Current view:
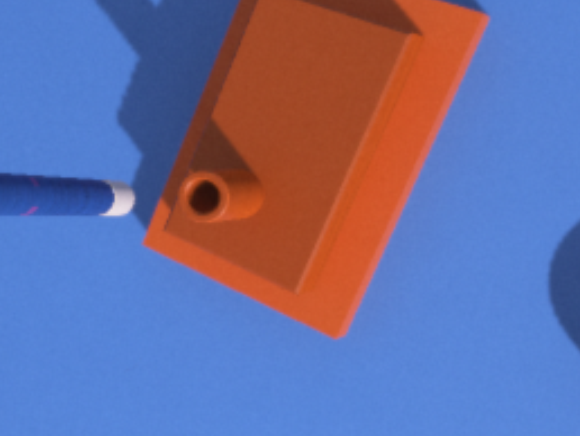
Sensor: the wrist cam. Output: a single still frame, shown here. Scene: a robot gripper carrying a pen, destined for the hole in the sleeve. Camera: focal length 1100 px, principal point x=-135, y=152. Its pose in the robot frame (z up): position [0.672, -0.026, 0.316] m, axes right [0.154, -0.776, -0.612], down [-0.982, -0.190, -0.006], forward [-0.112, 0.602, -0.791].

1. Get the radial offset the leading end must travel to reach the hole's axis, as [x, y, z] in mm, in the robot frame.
[0.5, -4.9, 0.0]
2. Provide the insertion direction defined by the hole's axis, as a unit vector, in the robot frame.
[0.00, 0.00, -1.00]
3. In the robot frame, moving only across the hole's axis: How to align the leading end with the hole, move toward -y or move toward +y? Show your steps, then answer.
Move toward the bottom of the picture ≈ 0.8 mm, along [-0.96, -0.27, 0.00]
Move further from the camera ≈ -4.9 mm, along [-0.27, 0.96, 0.00]
y: 0.8 × -0.27 + -4.9 × 0.96 = -4.9 mm
=> -y
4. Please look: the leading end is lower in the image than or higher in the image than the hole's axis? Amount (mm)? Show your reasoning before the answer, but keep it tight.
Leading end at x=119, y=198, hole at x=202, y=196
Gap along the axis ≈ 36.5 mm
Pushed straight in, it lands at x=182, y=194
Its miss has a component of 3.4 px toward the top of the picture
Scale that way ≈ 4.07 px/mm
Offset = 3.4 / 4.07 = 0.8 mm
=> higher, 0.8 mm
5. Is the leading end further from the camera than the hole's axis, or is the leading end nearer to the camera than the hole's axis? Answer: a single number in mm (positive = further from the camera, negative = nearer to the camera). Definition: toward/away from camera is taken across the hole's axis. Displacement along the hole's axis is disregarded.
+4.9
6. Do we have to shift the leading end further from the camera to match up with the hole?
no
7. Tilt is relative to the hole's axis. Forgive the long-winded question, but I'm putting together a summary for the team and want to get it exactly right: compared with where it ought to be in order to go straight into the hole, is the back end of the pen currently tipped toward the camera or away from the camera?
Toward
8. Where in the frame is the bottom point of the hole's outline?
x=203, y=213
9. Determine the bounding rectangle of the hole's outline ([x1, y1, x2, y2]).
[186, 179, 218, 213]
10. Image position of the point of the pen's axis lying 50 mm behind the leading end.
x=16, y=194
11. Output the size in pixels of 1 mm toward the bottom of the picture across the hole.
4.1
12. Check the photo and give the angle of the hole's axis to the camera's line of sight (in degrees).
21°
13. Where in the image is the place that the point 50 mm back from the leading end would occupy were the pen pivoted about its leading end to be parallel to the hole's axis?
x=3, y=205
